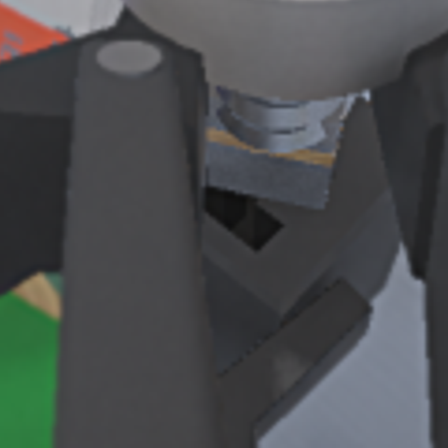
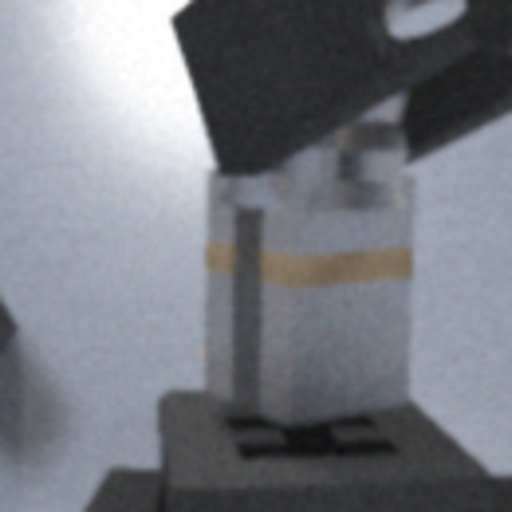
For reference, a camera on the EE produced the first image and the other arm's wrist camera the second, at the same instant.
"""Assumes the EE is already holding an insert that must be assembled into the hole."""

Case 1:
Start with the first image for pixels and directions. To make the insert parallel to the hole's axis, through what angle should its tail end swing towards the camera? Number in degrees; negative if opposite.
0.0
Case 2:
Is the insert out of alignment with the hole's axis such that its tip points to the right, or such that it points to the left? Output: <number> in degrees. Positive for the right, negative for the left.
0.0
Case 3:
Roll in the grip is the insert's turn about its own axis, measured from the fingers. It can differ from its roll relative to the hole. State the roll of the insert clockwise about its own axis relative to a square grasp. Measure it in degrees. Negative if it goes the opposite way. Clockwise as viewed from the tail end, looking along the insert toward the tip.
13.7
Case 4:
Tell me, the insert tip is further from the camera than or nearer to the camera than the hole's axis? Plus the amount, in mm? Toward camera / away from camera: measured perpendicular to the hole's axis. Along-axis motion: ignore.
Further, 3 mm
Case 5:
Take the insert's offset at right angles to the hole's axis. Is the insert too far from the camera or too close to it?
Too far from the camera, by 3 mm.
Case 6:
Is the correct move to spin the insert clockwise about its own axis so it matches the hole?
Yes
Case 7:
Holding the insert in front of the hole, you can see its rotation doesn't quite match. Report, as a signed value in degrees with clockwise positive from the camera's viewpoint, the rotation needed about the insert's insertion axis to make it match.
+27.8 degrees
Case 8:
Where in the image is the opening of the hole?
(251, 179)
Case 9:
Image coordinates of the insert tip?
(277, 151)
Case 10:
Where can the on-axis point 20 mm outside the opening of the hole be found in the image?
(256, 99)
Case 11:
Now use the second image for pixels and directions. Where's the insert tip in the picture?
(305, 401)
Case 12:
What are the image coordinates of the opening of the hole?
(308, 435)
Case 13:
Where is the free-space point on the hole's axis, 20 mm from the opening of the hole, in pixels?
(313, 220)
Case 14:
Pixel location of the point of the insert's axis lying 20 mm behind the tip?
(309, 193)
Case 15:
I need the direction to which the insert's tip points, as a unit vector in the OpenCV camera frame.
[-0.02, 1.00, 0.05]
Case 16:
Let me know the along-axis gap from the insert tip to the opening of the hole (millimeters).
2 mm
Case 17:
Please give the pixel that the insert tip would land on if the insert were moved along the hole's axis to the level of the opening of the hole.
(305, 422)
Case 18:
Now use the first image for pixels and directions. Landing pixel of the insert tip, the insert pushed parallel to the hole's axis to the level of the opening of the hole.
(277, 159)
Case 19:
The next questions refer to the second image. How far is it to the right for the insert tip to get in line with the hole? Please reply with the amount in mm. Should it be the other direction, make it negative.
0
